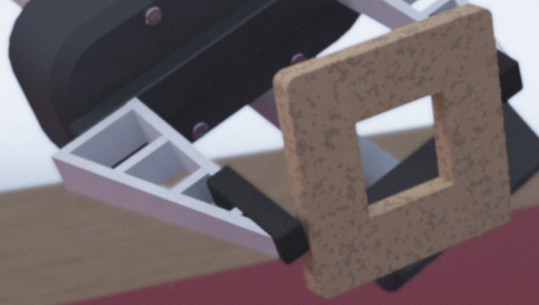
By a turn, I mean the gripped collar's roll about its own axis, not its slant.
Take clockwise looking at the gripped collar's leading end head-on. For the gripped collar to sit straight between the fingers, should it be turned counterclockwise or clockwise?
Counterclockwise
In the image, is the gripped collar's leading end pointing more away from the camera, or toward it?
Toward
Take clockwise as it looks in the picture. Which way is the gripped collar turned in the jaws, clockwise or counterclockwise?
Clockwise
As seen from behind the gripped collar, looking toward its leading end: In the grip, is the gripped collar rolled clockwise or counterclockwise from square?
Counterclockwise
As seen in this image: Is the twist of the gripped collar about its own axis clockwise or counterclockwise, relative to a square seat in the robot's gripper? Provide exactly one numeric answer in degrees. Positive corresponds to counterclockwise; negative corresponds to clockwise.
-15
